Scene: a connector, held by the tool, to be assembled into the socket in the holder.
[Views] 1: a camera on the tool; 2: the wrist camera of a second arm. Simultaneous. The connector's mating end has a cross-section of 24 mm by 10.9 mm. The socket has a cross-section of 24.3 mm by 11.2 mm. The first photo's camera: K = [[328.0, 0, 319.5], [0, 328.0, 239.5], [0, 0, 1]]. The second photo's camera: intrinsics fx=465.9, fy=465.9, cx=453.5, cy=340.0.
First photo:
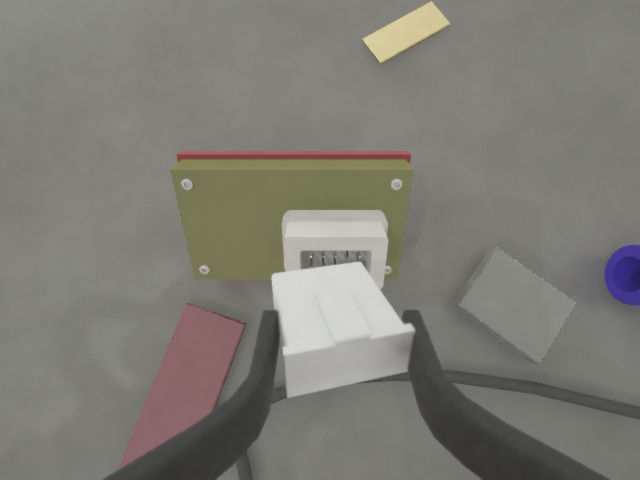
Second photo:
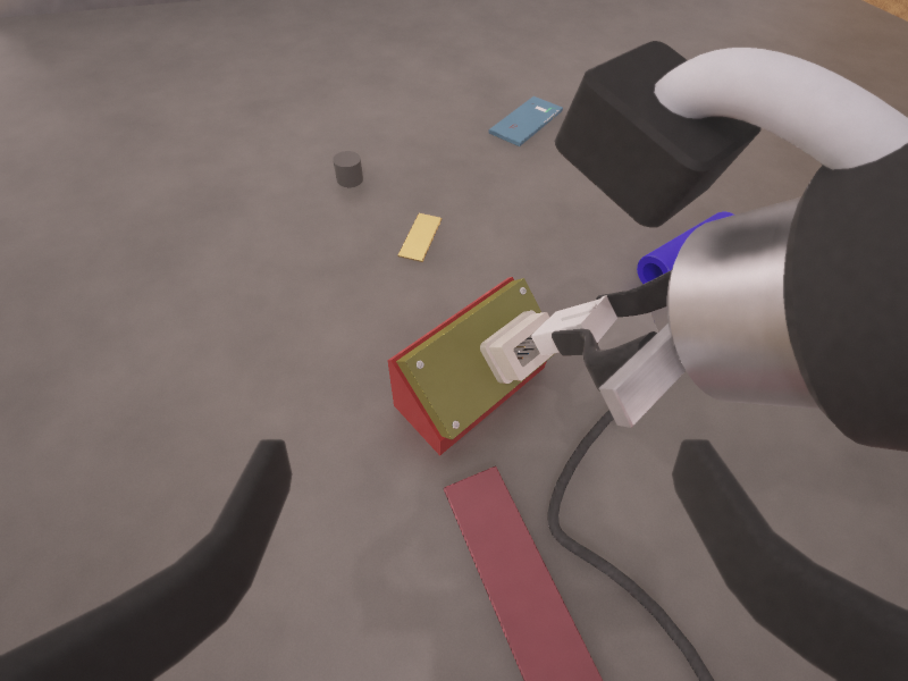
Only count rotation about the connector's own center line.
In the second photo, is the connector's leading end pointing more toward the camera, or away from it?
Away
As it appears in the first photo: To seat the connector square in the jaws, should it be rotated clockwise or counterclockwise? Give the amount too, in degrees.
Clockwise, 0.1 degrees
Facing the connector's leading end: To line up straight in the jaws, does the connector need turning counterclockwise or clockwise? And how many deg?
Counterclockwise, 0.1 degrees
